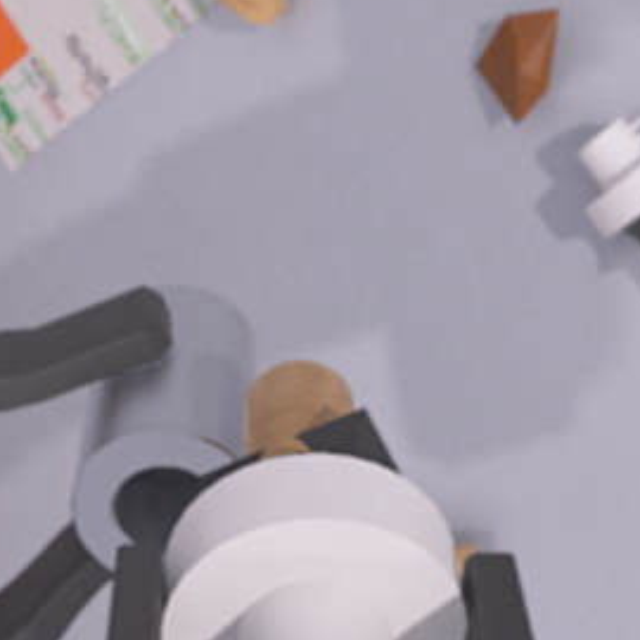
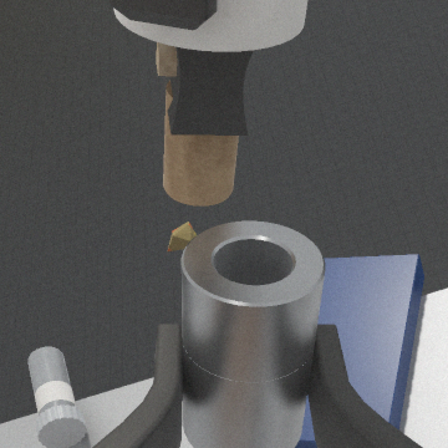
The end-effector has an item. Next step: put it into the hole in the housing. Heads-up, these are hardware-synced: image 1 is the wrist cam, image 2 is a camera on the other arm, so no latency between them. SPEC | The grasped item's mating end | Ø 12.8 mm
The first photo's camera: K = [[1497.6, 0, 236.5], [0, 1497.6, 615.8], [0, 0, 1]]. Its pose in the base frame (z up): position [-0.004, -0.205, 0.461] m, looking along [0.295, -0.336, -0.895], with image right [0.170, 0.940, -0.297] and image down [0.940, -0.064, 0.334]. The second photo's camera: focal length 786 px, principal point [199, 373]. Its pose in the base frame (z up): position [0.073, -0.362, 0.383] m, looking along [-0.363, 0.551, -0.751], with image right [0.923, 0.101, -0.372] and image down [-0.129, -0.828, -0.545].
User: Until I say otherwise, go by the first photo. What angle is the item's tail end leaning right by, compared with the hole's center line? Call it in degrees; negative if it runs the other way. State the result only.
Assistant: +1
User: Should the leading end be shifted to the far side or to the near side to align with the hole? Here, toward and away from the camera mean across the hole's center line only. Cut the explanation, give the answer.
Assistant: far side
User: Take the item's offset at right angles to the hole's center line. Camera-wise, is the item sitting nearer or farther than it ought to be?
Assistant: nearer
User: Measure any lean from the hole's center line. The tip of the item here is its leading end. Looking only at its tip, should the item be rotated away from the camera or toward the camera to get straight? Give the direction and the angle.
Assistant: Away from the camera, 3°
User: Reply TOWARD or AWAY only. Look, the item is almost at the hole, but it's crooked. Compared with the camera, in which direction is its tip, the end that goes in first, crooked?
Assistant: TOWARD
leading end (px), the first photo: [298, 405]
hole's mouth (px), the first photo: [166, 512]
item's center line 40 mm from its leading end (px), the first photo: [313, 633]
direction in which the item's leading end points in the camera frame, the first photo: [-0.01, -0.66, 0.75]
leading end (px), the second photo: [198, 187]
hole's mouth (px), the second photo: [253, 259]
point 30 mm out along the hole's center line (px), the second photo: [265, 79]
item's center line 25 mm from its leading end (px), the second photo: [207, 50]
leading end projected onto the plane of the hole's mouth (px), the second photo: [197, 192]
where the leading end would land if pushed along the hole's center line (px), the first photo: [298, 400]
